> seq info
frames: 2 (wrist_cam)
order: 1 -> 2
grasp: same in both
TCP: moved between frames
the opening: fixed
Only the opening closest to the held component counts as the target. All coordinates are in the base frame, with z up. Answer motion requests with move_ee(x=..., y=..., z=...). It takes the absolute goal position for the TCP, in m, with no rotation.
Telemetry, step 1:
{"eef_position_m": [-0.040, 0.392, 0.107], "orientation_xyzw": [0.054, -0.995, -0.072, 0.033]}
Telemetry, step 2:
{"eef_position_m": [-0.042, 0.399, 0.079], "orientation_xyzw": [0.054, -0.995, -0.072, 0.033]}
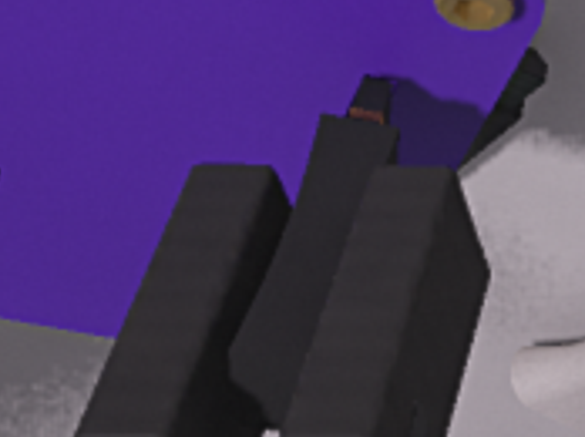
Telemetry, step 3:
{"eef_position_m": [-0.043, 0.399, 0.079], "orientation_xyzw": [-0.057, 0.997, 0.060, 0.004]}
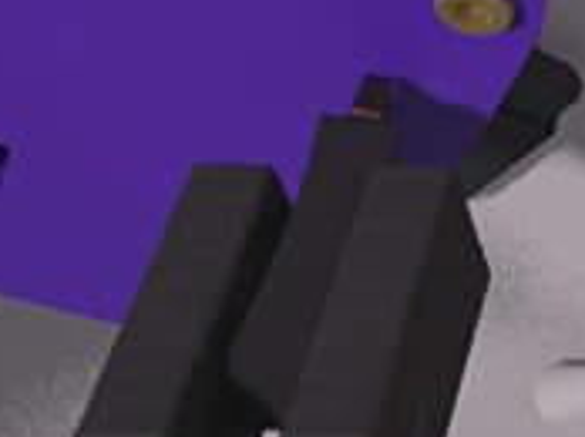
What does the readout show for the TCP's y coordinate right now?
0.399 m
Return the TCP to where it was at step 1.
move_ee(x=-0.040, y=0.392, z=0.107)
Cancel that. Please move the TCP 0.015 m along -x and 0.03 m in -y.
move_ee(x=-0.058, y=0.369, z=0.079)
